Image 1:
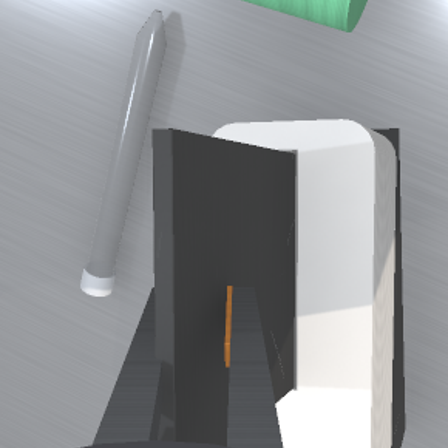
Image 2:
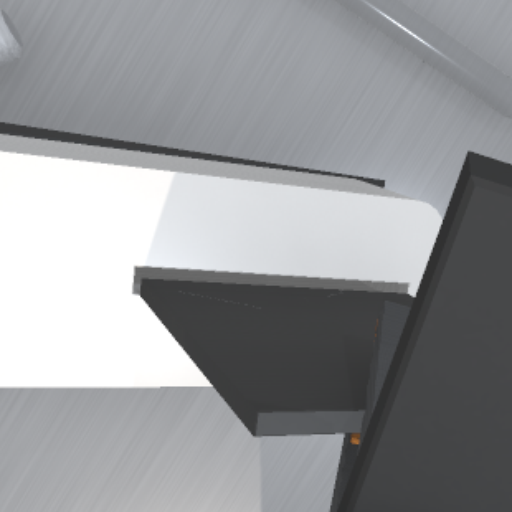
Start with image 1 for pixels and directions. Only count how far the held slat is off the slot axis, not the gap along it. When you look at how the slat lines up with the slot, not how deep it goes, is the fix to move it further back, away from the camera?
Yes
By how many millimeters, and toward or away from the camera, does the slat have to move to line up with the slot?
1 mm away from the camera.
